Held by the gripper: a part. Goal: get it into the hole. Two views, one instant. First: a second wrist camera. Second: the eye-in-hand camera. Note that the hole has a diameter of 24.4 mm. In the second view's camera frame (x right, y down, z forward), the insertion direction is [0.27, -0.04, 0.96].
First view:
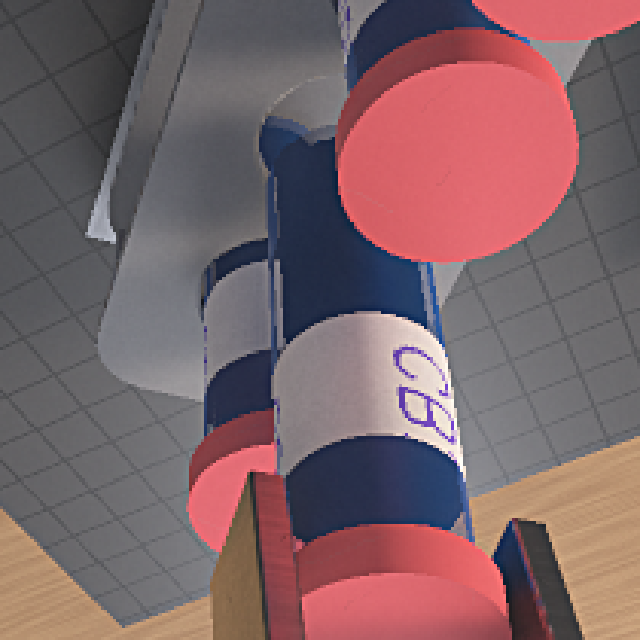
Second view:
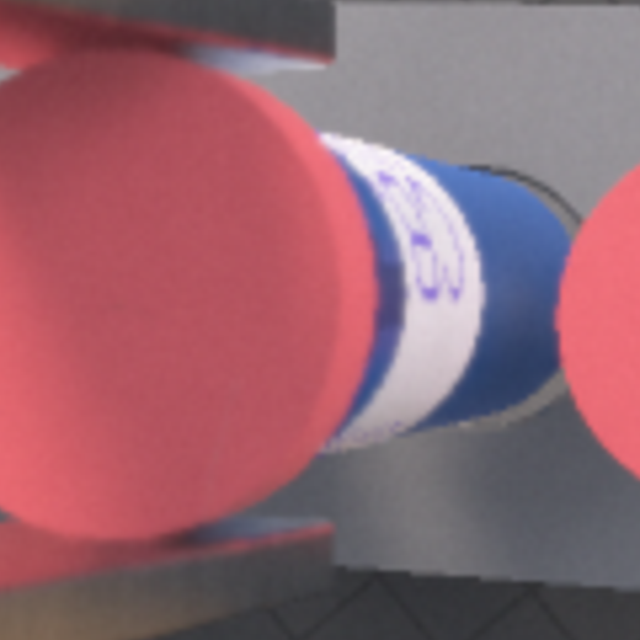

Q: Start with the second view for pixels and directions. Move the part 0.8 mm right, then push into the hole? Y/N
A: No. That move goes the wrong way. Move the part 0.8 mm left. Then slide it straight in.
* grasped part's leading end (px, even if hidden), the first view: (341, 185)
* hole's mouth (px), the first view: (336, 148)
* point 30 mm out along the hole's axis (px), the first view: (348, 271)
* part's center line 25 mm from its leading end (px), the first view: (351, 291)
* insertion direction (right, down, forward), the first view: [0.03, -0.76, 0.65]
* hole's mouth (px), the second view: (476, 299)
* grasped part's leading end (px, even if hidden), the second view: (463, 294)
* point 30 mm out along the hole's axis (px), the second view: (395, 300)
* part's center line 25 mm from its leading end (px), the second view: (394, 294)
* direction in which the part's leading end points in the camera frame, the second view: [0.27, -0.04, 0.96]
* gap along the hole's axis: 8.3 mm
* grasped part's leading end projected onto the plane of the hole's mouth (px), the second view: (483, 294)
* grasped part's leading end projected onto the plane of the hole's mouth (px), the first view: (338, 153)
